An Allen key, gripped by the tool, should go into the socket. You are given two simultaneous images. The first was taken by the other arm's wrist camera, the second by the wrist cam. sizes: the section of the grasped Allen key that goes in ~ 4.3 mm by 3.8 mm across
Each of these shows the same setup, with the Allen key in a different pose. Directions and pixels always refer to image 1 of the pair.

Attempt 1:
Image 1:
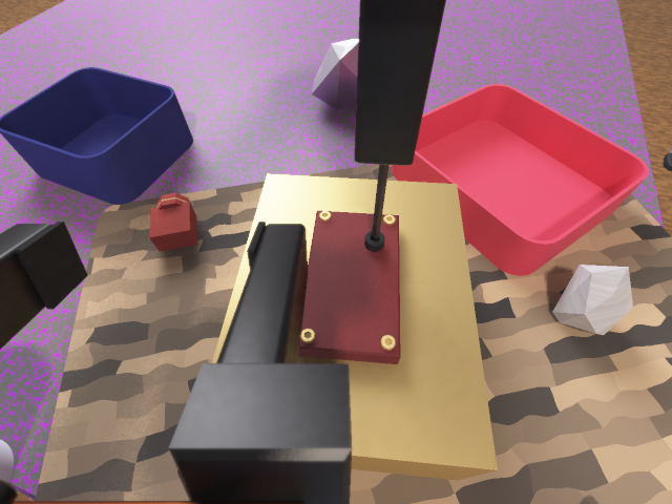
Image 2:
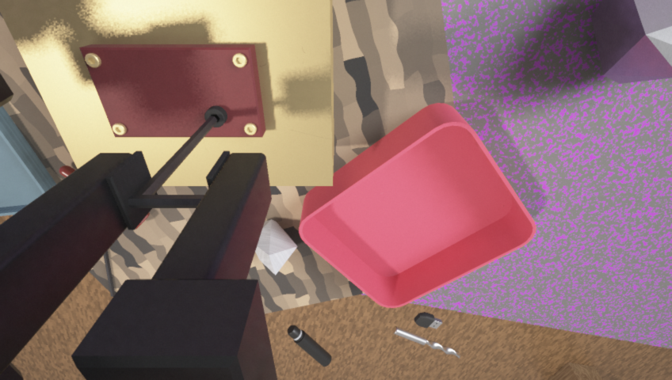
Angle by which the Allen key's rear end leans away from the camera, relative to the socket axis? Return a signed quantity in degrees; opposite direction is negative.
0.0
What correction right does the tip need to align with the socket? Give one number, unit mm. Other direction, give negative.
0
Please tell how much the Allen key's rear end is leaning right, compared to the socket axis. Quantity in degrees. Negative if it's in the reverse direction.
0.0
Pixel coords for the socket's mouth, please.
(375, 237)
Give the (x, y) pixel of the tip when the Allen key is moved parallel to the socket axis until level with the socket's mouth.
(375, 237)
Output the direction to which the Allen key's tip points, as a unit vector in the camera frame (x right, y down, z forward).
[0.01, 0.57, 0.82]

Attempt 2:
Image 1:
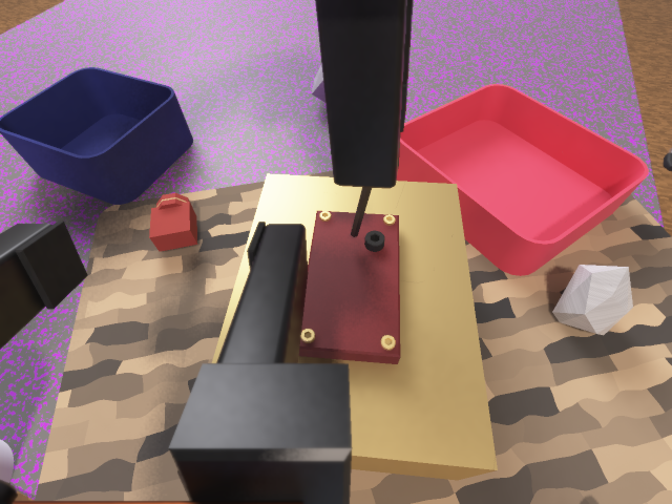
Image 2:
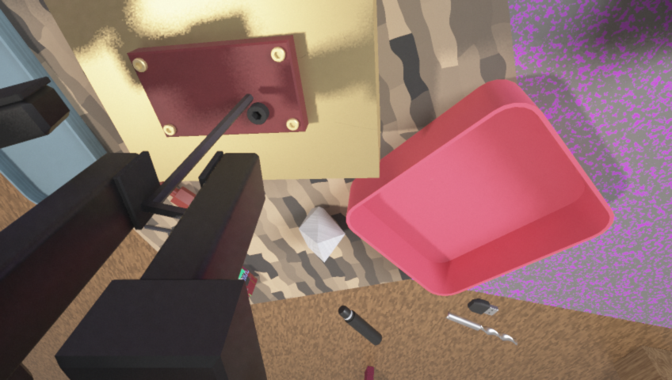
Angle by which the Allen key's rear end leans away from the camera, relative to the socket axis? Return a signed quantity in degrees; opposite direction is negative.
-9.8
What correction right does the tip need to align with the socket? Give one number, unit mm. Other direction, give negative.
11
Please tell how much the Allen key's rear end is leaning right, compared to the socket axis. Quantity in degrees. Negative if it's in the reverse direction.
6.7
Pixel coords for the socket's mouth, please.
(375, 237)
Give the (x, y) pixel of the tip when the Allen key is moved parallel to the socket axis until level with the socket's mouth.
(354, 236)
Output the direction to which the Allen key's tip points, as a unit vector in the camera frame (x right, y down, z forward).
[-0.08, 0.41, 0.91]

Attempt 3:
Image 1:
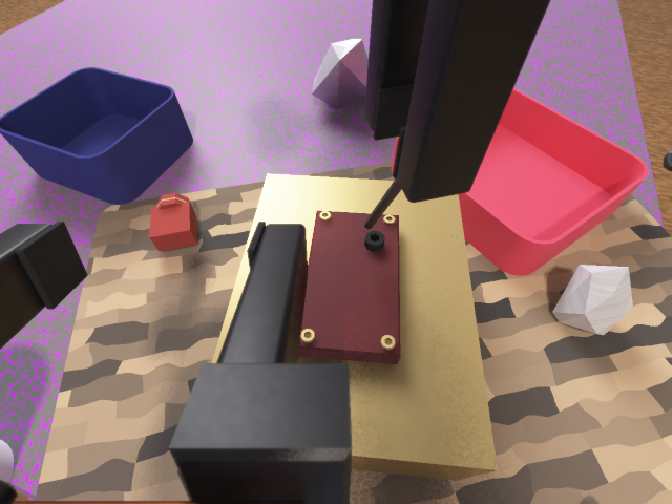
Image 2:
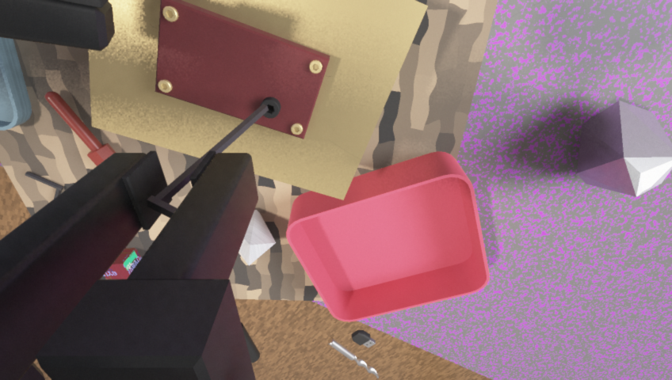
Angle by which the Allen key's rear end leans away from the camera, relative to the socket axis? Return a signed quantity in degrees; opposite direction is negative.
-15.1
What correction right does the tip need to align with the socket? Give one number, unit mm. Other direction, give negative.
4
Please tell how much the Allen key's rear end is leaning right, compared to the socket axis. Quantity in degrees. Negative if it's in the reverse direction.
14.7
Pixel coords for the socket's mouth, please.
(375, 237)
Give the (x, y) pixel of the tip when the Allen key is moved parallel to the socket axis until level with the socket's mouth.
(366, 239)
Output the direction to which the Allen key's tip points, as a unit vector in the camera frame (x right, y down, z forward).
[-0.20, 0.30, 0.93]

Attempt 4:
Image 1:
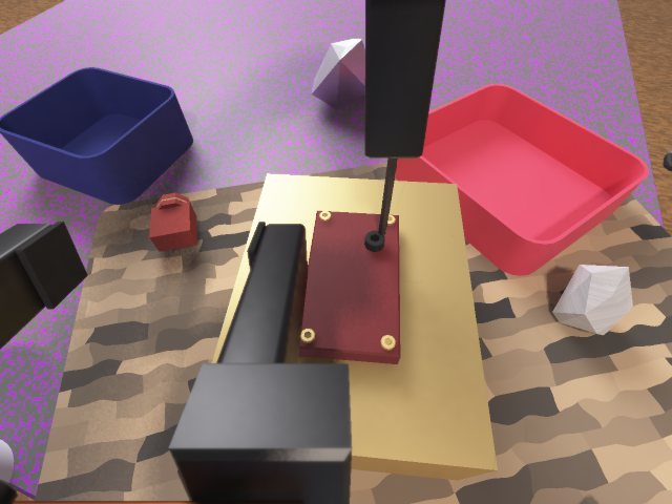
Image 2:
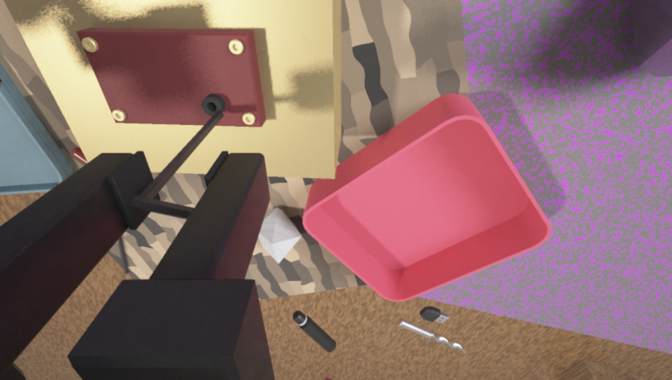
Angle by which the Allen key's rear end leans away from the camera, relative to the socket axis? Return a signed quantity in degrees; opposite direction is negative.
1.1
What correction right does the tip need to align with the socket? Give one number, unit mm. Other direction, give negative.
-3
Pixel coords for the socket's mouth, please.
(375, 237)
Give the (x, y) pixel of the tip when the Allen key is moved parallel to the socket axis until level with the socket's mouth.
(382, 232)
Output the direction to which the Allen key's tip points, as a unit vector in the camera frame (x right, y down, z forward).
[0.01, 0.59, 0.81]

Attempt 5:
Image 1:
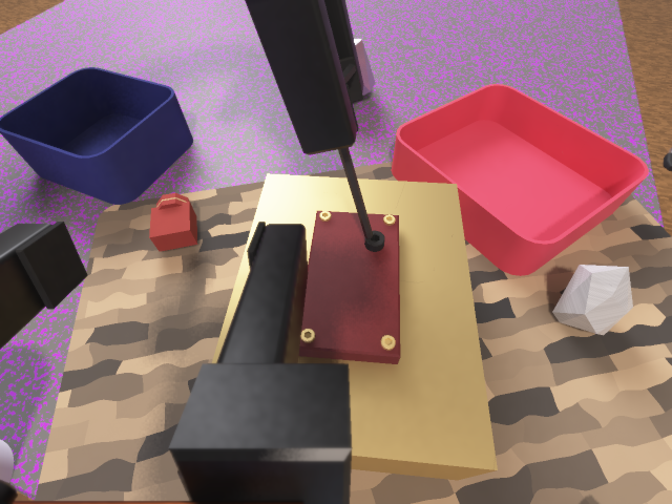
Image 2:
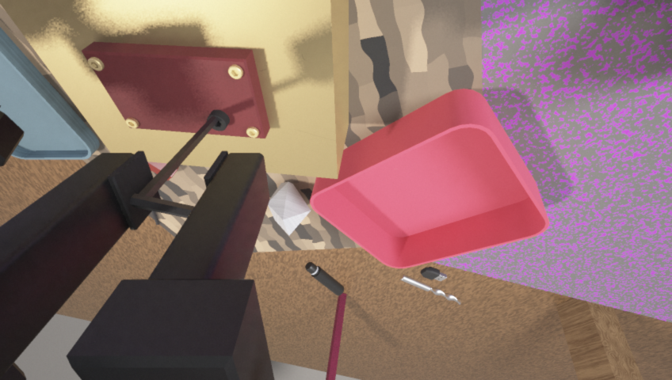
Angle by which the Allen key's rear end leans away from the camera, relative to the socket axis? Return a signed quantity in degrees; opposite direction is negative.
7.6
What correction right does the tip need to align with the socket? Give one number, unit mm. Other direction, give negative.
3
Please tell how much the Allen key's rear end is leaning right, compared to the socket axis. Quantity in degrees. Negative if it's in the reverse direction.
-16.5
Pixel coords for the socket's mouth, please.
(375, 237)
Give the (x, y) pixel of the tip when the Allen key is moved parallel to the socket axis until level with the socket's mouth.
(369, 237)
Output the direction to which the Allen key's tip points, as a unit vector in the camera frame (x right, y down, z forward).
[0.28, 0.68, 0.68]

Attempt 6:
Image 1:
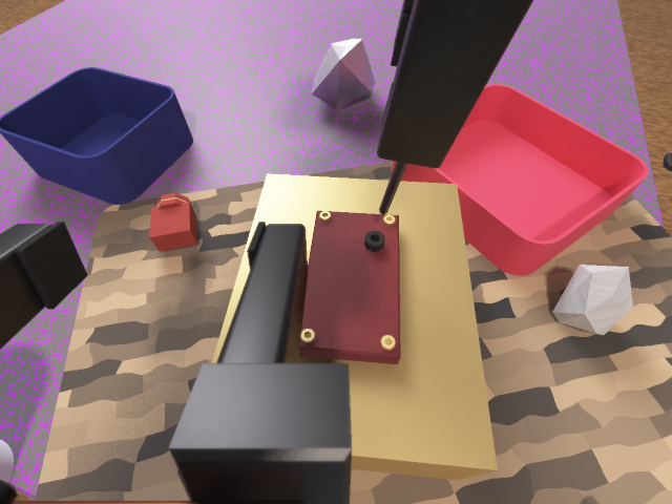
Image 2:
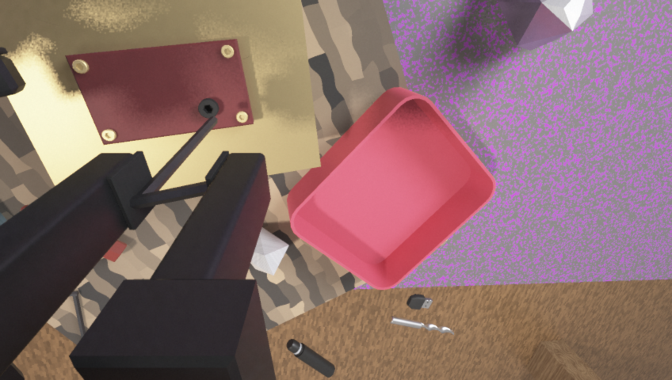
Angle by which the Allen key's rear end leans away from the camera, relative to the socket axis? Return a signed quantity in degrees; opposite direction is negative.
-13.0
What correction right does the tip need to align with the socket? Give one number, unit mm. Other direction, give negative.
-2
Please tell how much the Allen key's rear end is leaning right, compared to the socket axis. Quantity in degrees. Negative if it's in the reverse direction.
6.6
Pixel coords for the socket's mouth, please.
(375, 237)
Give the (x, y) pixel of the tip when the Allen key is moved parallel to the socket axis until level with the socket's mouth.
(380, 231)
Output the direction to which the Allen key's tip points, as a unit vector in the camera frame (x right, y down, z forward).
[-0.06, 0.36, 0.93]
